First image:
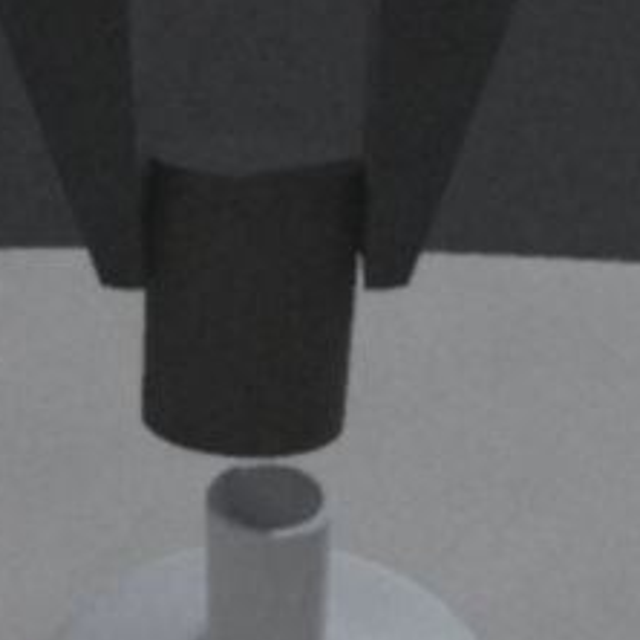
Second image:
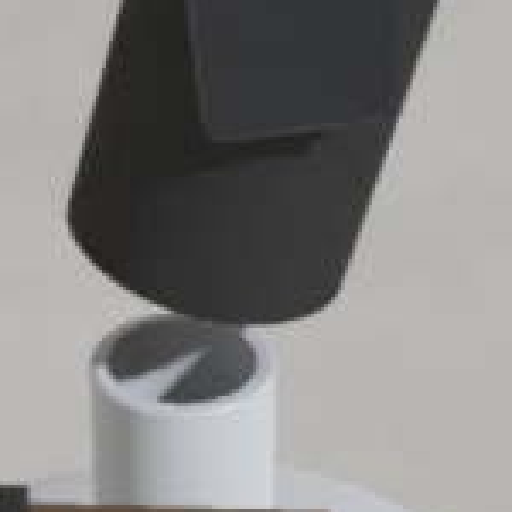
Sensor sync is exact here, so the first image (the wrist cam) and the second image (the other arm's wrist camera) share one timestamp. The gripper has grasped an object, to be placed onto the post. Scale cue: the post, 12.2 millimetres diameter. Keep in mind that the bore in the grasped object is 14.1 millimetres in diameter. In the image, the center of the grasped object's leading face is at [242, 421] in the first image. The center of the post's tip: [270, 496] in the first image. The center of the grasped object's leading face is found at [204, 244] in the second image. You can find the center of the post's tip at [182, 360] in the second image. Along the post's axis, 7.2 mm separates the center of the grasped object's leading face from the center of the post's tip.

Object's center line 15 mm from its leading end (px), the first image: [252, 262]
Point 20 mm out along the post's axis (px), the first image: [274, 311]
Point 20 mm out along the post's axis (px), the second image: [180, 90]
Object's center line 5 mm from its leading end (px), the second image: [223, 180]
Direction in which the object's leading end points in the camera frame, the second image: [-0.20, 0.83, 0.53]
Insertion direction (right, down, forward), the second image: [0.04, 0.86, 0.51]
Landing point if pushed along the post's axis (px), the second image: [204, 336]
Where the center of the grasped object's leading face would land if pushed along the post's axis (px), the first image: [241, 484]
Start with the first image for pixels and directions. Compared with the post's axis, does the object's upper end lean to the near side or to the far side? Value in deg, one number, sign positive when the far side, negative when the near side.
14
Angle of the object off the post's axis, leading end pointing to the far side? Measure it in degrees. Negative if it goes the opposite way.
-14
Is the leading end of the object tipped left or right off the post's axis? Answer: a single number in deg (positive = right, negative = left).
-3
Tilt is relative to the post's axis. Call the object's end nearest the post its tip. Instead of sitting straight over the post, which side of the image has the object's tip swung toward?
Left
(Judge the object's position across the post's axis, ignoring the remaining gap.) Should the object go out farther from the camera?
No
